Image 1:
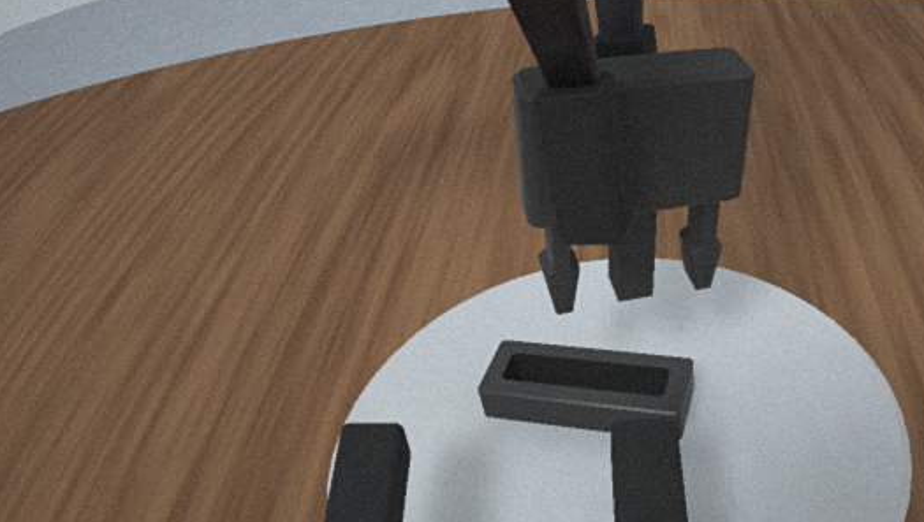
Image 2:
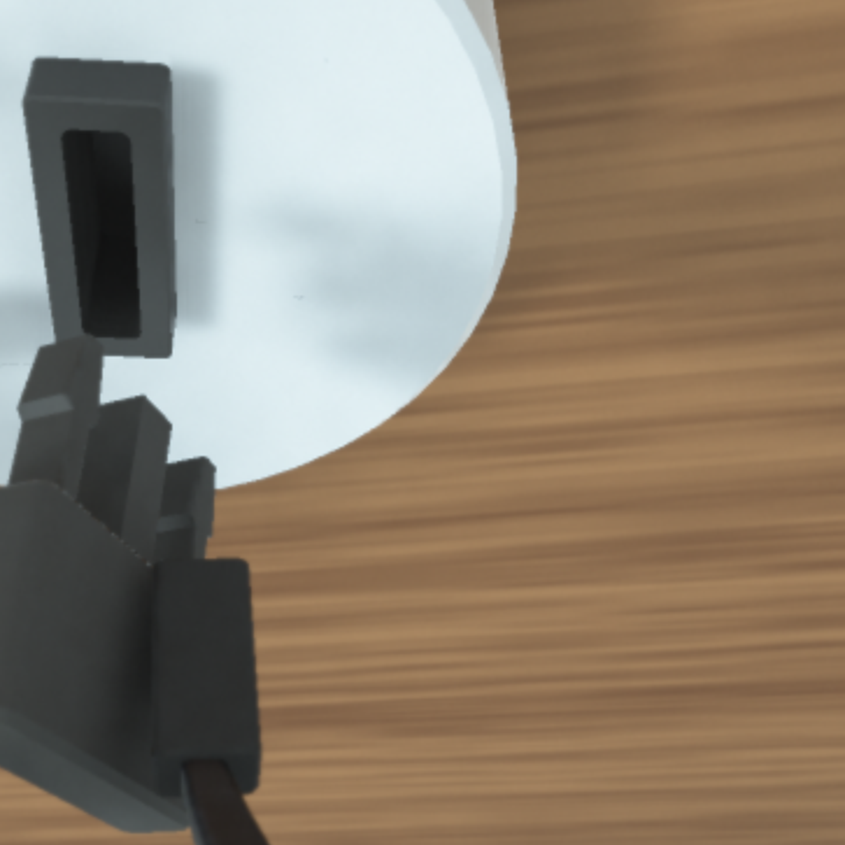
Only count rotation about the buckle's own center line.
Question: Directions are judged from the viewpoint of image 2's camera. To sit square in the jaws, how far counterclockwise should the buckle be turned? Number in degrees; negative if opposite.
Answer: -29
